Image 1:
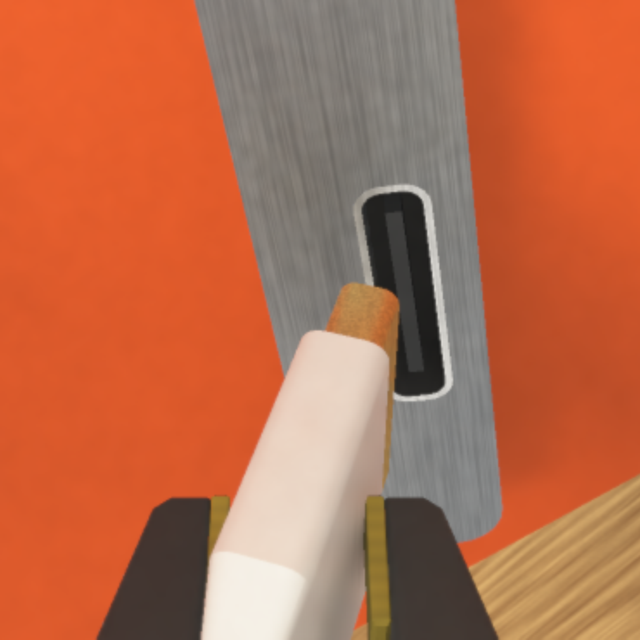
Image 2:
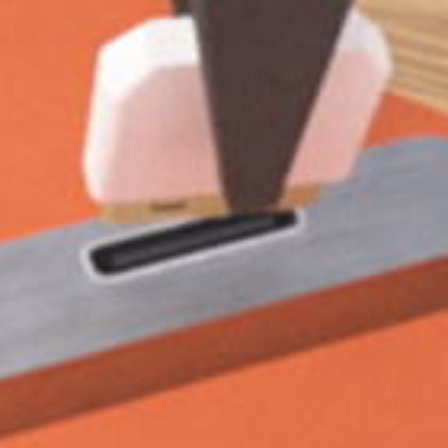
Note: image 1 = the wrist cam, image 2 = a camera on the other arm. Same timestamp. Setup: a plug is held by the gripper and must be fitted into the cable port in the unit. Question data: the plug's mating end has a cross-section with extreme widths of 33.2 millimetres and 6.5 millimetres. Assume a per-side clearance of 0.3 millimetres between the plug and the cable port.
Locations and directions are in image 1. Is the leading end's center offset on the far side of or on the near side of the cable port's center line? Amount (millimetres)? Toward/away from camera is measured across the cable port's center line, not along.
0 mm

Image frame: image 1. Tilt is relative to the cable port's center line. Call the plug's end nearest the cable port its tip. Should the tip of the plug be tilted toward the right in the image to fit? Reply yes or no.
no

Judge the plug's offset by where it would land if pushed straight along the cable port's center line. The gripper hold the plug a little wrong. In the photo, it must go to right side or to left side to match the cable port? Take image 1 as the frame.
Right side

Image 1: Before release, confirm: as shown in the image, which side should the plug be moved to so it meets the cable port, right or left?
Right

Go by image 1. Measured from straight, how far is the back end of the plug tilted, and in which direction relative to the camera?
2°, away from the camera

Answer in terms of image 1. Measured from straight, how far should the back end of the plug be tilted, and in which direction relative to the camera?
2°, toward the camera

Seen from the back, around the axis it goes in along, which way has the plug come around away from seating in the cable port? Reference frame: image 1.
Clockwise

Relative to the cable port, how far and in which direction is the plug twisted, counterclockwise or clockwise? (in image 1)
It's twisted 9° clockwise.
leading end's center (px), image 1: [366, 385]
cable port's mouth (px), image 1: [406, 300]
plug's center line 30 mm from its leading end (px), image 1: [285, 613]
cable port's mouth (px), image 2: [194, 237]
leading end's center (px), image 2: [209, 198]
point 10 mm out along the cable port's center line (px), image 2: [195, 190]
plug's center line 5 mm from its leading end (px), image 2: [213, 181]
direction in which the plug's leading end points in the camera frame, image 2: [-0.13, 0.54, 0.83]
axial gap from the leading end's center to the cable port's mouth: 13 mm
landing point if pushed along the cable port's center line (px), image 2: [208, 260]
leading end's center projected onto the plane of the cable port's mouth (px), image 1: [362, 306]
